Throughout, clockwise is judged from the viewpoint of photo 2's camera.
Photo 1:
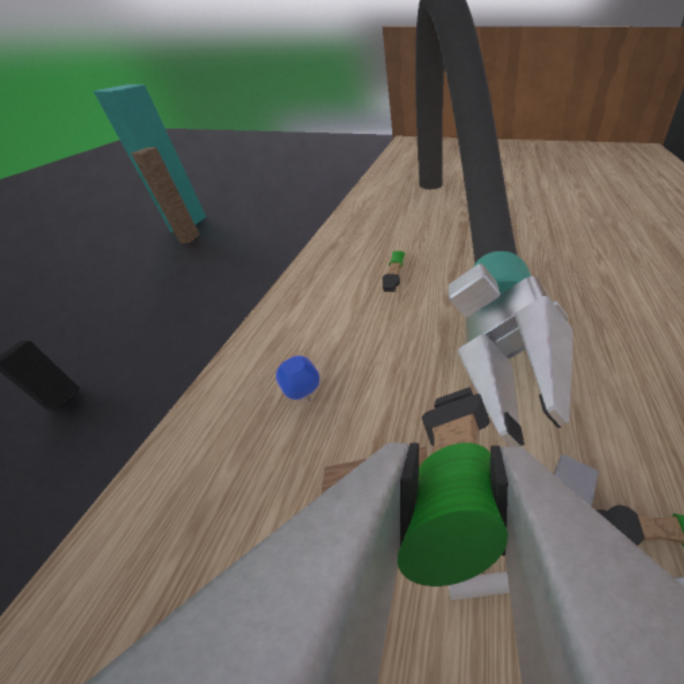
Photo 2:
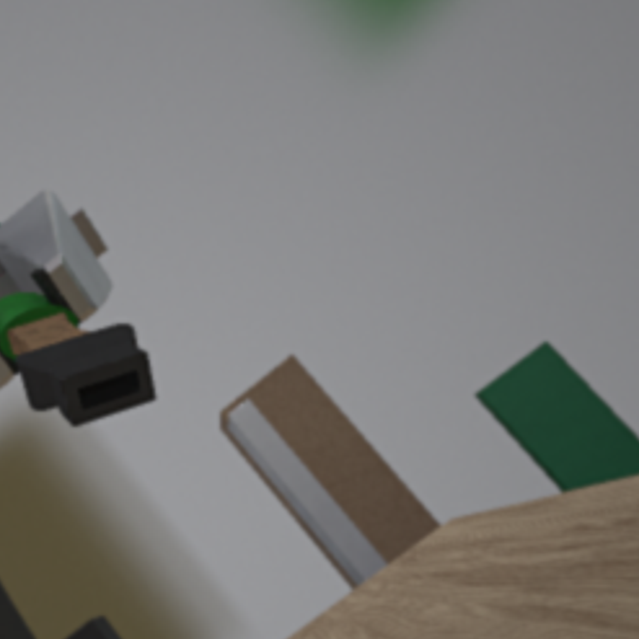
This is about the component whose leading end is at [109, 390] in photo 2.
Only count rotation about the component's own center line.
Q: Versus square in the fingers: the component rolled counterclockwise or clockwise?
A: Clockwise
